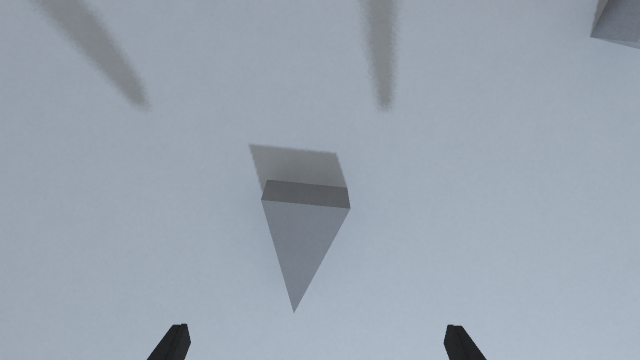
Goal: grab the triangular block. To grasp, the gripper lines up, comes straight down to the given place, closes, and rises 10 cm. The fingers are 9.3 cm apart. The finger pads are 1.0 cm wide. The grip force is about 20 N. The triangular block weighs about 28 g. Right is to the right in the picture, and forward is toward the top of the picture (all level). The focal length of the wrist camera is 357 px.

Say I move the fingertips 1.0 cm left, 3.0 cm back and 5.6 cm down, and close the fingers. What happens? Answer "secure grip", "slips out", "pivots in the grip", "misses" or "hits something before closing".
secure grip

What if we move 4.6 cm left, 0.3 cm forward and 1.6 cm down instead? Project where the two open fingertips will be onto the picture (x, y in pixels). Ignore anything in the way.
(86, 294) and (319, 295)

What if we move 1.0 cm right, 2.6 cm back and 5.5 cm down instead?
(249, 281) and (423, 282)

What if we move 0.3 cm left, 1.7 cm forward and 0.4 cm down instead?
(175, 288) and (439, 289)
